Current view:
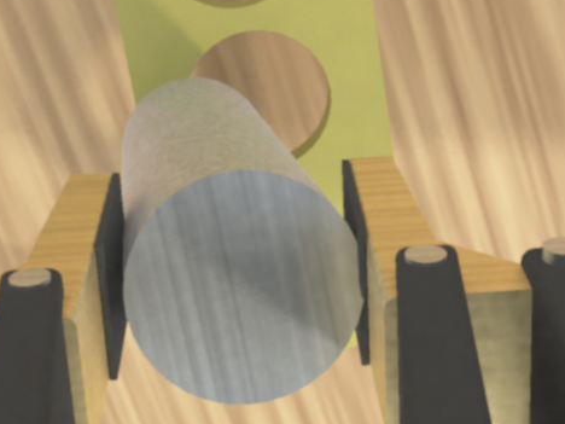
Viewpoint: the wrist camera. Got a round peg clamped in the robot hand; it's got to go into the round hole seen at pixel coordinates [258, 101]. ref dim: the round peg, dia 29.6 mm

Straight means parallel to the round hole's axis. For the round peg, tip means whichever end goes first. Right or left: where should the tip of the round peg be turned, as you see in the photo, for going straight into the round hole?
right
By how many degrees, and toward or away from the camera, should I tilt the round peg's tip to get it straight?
8 degrees, toward the camera.
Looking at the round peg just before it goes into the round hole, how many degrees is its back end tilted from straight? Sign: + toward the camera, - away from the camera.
+8°
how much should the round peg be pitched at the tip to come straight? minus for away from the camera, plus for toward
+8°
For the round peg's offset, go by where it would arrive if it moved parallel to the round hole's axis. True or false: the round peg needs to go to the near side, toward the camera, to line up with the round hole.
True
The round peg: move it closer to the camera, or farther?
Closer
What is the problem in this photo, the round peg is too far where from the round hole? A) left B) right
A
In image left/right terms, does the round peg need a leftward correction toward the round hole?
No
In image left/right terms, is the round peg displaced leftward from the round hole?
Yes
